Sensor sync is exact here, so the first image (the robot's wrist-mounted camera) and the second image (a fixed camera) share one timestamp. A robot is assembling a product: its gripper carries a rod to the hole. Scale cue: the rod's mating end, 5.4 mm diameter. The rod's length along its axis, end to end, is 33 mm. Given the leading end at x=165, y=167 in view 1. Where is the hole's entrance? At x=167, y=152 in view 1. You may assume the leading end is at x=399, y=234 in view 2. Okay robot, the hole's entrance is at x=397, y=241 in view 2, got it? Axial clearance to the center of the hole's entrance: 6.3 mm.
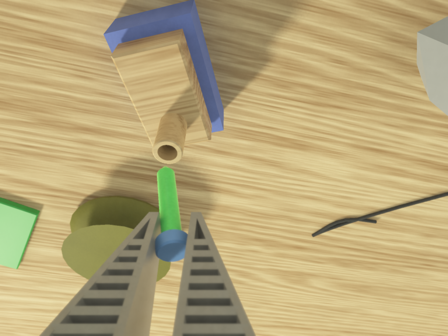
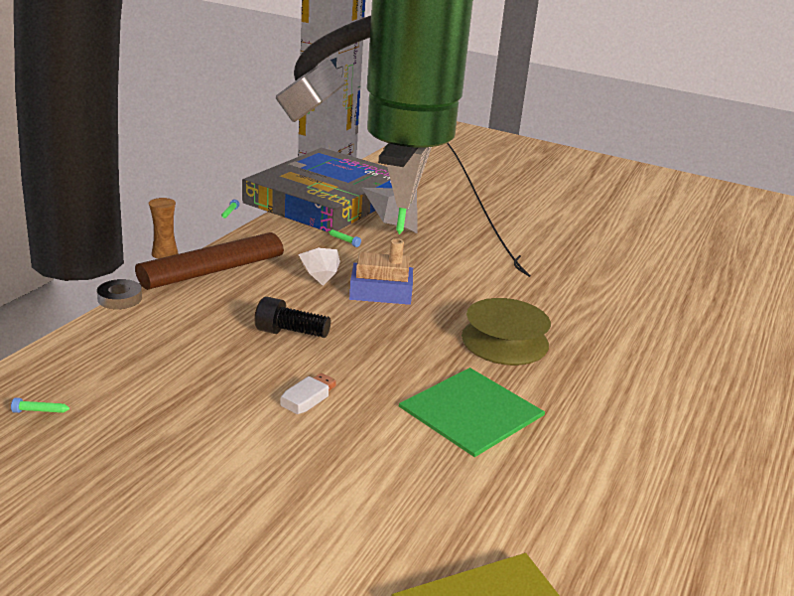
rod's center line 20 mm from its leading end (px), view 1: x=169, y=214
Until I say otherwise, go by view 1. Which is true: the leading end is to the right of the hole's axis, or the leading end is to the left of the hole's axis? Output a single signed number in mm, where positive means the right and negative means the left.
0.2
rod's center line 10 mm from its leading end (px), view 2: x=400, y=221
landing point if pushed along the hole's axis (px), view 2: x=398, y=241
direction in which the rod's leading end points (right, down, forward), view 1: [-0.20, -0.65, 0.74]
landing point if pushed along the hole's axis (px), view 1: x=167, y=155
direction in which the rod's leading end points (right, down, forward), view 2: [-0.14, 0.94, 0.30]
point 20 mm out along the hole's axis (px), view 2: x=399, y=217
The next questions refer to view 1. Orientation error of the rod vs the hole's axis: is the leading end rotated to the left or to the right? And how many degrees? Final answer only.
11.1° left
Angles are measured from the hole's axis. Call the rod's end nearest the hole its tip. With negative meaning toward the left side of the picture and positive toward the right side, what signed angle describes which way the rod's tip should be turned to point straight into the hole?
+11.1°
